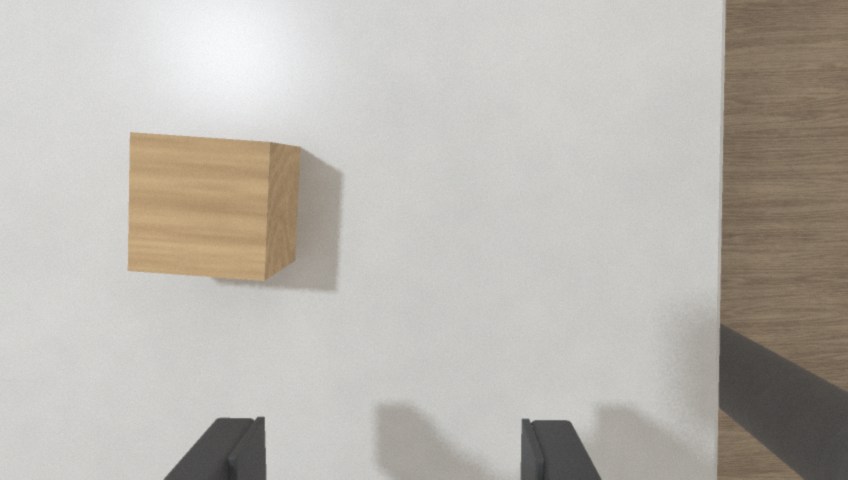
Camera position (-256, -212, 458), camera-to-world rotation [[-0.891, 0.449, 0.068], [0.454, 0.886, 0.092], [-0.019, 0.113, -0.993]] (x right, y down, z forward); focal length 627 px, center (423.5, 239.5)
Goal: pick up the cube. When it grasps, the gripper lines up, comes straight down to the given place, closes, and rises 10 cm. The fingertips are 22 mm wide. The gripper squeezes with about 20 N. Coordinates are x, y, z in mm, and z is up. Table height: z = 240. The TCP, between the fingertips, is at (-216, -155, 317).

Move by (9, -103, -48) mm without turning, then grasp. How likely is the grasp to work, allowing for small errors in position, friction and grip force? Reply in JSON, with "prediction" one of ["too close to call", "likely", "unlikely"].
{"prediction": "too close to call"}
